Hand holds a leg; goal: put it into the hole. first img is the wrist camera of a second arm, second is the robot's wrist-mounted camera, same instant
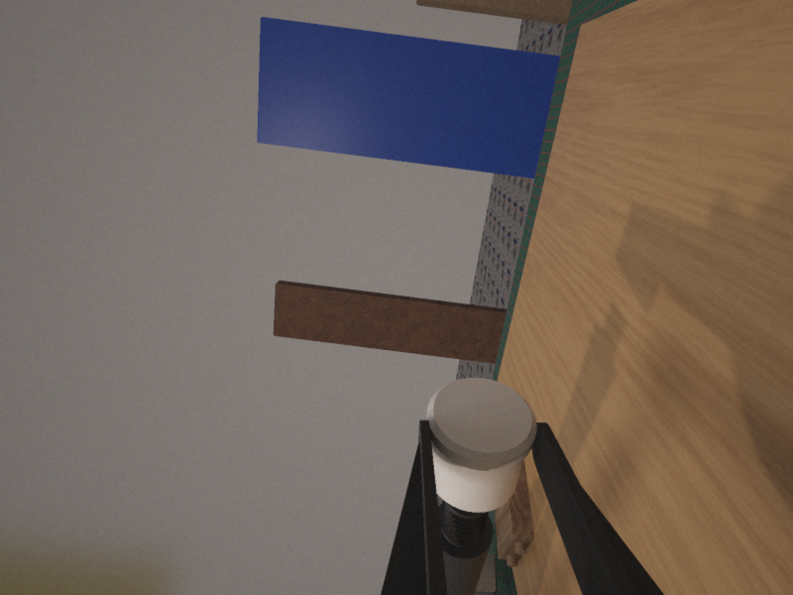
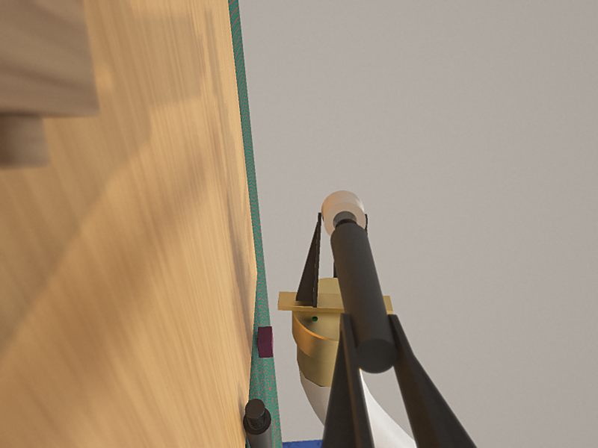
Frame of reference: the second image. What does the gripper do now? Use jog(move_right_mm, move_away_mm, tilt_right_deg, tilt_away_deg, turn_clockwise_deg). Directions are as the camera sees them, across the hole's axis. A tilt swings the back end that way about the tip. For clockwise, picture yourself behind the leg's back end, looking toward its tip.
jog(0.0, 0.0, 0, 0, 0)
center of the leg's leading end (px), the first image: [467, 495]
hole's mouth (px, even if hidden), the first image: [471, 470]
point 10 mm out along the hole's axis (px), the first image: [468, 489]
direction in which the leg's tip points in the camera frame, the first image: [0.02, -0.82, -0.58]
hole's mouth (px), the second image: [344, 222]
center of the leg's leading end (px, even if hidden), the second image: [346, 229]
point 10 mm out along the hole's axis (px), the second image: [346, 227]
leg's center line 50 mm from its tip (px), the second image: [354, 262]
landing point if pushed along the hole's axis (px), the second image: [344, 222]
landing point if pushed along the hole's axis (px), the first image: [471, 470]

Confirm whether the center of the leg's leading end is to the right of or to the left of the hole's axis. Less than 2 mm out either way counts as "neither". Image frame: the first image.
neither
